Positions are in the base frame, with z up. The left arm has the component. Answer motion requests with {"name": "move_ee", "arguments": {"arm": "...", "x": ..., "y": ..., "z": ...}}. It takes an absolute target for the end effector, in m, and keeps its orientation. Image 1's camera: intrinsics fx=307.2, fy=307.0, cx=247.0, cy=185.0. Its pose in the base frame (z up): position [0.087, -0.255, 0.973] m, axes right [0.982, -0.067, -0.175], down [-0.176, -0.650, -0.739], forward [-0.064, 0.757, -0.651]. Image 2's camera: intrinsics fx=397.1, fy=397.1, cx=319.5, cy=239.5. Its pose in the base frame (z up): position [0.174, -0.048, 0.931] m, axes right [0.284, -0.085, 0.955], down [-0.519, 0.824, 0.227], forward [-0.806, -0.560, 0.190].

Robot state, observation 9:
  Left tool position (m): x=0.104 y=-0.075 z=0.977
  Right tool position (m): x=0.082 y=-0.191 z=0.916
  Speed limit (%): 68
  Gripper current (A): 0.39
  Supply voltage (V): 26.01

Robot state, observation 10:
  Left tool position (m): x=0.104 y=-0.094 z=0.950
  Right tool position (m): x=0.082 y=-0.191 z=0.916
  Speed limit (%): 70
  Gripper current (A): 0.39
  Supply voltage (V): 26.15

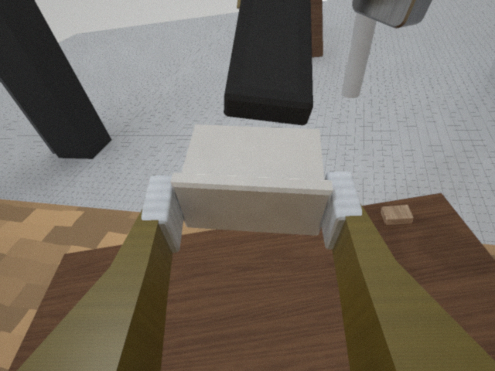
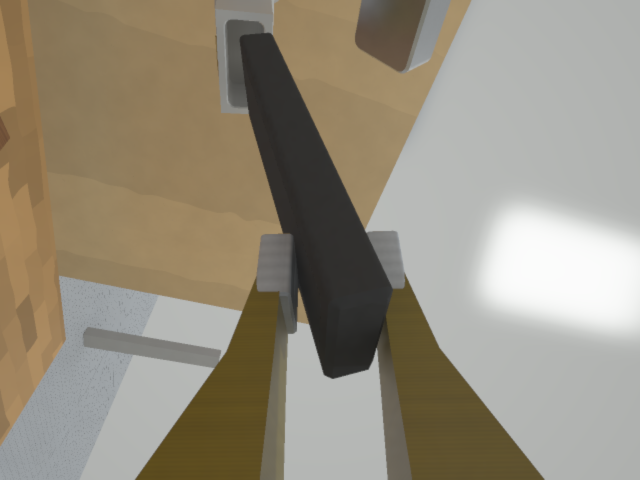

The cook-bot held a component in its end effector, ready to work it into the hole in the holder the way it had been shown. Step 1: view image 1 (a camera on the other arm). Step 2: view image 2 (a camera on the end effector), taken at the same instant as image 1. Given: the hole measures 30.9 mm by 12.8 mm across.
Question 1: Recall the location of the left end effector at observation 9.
x=0.104 y=-0.075 z=0.977

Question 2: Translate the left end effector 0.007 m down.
{"name": "move_ee", "arguments": {"arm": "left", "x": 0.104, "y": -0.094, "z": 0.943}}
